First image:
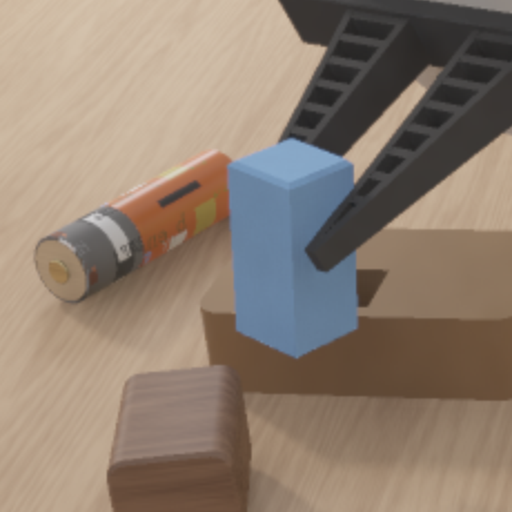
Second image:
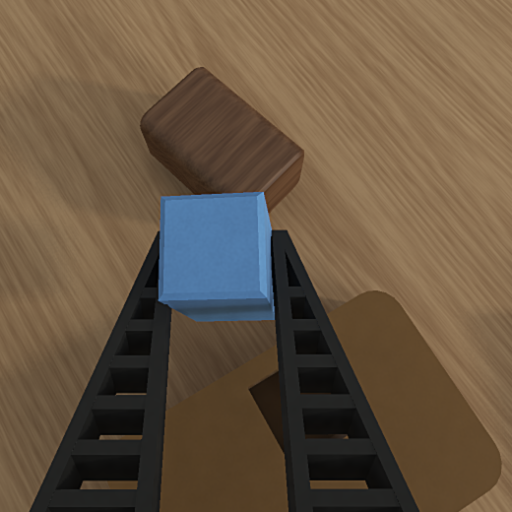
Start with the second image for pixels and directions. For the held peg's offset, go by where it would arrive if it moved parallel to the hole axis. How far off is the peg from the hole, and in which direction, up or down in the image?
30 mm up

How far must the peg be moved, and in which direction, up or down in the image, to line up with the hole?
30 mm down

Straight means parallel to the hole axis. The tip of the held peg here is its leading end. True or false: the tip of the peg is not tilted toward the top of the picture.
False

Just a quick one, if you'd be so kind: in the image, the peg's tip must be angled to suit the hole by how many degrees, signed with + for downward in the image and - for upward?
+3°

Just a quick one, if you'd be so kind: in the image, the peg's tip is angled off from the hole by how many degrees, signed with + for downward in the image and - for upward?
-3°

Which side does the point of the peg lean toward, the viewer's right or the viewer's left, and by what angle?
The viewer's right, 5°

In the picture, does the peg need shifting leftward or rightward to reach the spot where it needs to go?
It needs shifting rightward.

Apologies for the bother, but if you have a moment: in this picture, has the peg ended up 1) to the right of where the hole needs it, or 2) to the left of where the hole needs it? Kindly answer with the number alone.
2

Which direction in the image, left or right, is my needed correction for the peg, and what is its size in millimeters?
Right, 17 mm

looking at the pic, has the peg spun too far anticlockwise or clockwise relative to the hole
clockwise
